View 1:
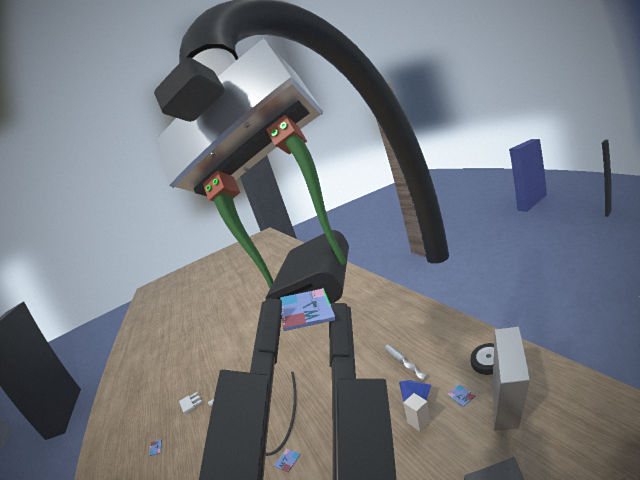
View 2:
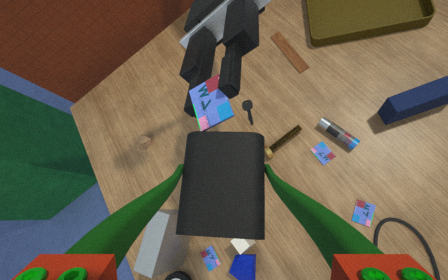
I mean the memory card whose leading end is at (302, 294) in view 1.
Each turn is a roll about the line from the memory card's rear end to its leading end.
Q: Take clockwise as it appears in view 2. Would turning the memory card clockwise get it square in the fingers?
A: no

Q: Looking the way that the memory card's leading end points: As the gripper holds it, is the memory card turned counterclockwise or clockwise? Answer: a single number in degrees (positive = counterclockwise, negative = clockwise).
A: 14

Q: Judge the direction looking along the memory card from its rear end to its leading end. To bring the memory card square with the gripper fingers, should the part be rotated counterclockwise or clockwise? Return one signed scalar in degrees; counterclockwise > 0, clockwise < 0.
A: -14

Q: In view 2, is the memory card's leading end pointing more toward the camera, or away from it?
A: toward
